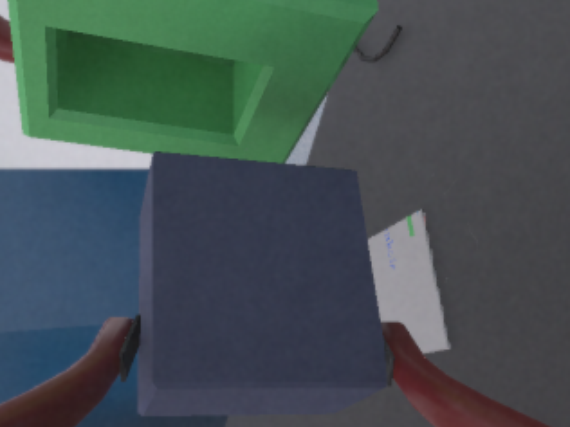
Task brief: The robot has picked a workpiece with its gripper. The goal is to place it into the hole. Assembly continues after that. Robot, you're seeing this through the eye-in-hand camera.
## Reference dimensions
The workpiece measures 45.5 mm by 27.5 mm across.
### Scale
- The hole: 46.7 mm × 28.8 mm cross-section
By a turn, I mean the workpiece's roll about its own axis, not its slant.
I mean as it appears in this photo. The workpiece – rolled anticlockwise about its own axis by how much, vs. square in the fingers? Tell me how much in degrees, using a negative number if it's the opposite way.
-13.5
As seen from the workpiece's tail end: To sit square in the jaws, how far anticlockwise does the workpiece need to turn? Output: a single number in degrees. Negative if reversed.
+13.5
